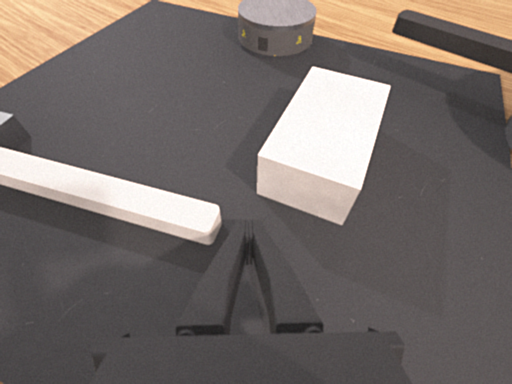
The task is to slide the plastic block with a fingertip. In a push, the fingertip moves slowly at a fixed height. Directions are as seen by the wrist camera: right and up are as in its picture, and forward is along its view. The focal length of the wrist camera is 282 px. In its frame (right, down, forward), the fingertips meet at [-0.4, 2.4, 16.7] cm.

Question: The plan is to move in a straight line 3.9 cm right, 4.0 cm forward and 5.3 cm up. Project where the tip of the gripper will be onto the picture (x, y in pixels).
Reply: [303, 152]

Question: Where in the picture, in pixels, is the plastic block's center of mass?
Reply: [325, 137]

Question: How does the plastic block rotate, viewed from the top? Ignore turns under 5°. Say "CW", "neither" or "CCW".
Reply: CW

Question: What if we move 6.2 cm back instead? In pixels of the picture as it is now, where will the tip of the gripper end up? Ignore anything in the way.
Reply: [244, 256]
